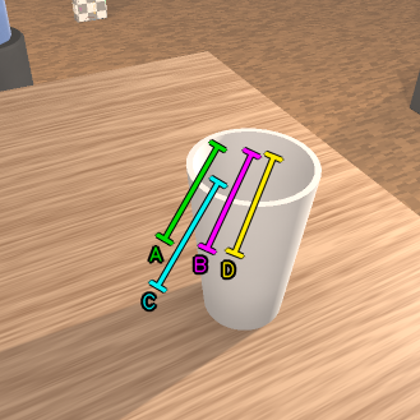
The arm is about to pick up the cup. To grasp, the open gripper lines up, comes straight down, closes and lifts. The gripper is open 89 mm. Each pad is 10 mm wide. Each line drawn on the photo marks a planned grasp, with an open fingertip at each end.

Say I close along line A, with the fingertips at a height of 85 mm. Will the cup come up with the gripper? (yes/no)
no
